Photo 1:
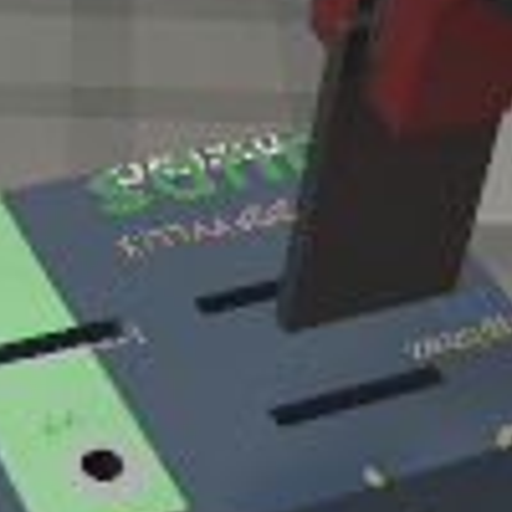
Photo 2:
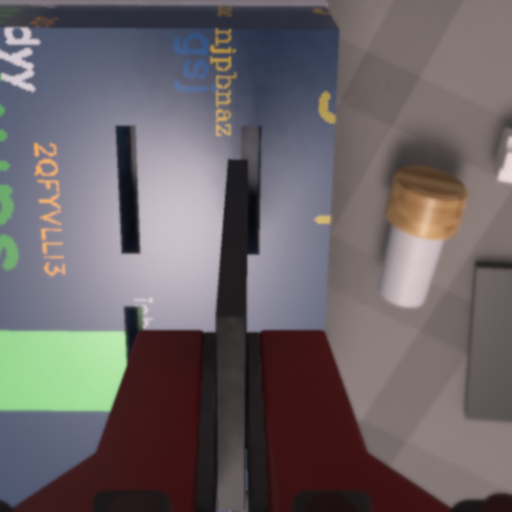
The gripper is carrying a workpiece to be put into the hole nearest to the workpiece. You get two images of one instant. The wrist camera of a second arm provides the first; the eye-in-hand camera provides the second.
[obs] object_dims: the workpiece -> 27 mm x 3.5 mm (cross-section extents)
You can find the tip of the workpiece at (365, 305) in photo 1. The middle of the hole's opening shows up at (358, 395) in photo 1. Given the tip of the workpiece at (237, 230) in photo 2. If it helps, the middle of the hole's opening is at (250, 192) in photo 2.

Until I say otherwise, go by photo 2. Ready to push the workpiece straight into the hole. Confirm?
No. Shift the workpiece 2.5 mm right. Then guide it straight in.
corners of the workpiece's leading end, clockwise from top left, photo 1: (273, 318), (442, 278), (455, 293), (285, 335)
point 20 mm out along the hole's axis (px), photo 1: (383, 290)
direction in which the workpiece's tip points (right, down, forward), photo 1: [-0.18, 0.77, 0.61]
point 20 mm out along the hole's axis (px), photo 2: (252, 240)
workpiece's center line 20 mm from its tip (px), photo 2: (235, 289)
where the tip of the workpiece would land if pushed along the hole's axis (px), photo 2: (237, 194)
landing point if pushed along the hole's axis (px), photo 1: (347, 385)
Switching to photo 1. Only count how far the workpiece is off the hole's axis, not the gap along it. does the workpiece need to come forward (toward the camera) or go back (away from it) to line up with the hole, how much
forward, 1.6 mm
